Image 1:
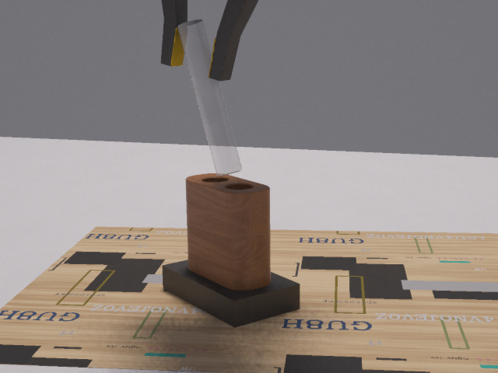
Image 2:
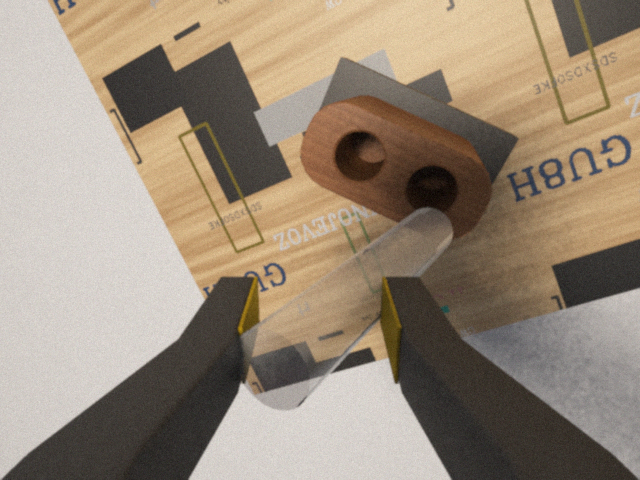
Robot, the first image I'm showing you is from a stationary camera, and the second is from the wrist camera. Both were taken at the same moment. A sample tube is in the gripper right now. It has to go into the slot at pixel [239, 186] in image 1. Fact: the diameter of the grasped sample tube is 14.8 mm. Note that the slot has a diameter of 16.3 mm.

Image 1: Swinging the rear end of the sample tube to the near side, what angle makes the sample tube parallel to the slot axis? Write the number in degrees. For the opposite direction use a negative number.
9.0
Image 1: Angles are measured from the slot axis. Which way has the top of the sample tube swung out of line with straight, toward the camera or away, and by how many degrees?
Away from the camera, 9.0°
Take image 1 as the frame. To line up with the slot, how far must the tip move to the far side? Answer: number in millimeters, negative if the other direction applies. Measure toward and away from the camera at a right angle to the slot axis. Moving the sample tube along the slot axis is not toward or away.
8.8
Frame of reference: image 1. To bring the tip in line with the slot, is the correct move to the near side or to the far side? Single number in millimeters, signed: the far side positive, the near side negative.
8.8
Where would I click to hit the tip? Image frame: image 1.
(229, 173)
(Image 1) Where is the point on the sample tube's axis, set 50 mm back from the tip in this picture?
(207, 88)
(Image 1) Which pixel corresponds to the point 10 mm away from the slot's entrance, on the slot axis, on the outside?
(239, 169)
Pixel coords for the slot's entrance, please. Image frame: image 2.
(431, 191)
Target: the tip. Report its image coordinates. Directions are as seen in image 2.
(429, 230)
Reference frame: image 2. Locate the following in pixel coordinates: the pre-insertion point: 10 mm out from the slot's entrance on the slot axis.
(431, 198)
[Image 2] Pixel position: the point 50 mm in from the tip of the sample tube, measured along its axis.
(364, 287)
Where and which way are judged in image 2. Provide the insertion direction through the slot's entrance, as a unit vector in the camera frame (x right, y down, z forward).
[0.22, -0.31, 0.93]
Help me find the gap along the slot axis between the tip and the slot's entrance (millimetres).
9.4 mm
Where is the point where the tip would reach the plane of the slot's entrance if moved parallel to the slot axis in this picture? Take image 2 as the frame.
(430, 221)
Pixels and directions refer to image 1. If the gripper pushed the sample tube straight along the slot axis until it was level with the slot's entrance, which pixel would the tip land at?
(230, 189)
